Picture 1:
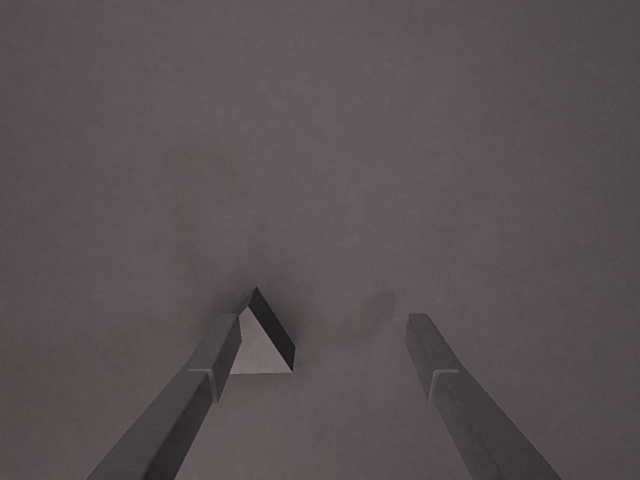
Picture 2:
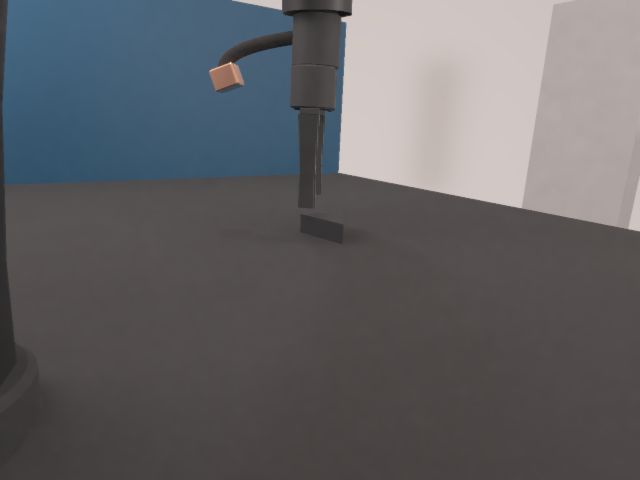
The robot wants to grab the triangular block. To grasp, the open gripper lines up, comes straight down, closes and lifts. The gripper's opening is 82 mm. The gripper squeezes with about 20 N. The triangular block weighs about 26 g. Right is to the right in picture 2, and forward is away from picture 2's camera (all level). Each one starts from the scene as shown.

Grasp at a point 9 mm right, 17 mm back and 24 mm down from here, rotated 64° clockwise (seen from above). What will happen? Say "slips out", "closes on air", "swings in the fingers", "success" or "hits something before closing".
closes on air

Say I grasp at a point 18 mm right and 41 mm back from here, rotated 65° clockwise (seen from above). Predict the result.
The fingers miss it, and close on air.

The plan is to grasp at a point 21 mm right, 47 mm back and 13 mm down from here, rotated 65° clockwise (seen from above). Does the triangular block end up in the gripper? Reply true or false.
true

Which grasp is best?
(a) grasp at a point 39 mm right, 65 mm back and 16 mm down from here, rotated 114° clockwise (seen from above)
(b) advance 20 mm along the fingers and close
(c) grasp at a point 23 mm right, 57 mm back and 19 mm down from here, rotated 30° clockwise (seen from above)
(c)

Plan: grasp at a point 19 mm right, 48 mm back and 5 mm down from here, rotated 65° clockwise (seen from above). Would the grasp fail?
Yes.

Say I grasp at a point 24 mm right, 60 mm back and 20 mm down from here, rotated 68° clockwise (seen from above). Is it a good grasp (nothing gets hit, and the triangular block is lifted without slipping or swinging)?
Yes

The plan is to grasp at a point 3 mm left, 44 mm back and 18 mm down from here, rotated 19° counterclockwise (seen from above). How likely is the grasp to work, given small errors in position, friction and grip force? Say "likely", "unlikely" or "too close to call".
too close to call

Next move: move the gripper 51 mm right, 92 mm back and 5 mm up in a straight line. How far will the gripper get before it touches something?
All the way

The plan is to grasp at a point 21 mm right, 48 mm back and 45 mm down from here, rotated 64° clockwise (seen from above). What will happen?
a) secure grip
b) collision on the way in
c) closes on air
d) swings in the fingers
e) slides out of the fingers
b

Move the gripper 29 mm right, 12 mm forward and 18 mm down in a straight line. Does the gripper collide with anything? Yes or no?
Yes

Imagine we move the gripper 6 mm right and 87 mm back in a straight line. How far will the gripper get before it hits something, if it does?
All the way
